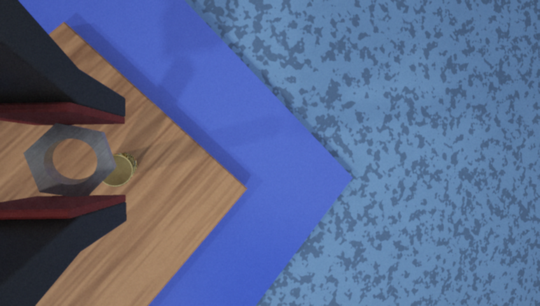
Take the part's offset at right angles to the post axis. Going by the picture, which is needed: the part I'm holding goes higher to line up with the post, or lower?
lower
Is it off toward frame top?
Yes
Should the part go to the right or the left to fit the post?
It should go to the right.
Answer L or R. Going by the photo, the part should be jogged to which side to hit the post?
R
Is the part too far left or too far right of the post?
left
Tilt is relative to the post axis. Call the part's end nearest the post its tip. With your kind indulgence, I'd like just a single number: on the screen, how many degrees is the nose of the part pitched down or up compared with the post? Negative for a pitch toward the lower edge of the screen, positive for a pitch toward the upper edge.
+4°
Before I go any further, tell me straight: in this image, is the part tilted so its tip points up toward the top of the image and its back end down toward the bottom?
Yes
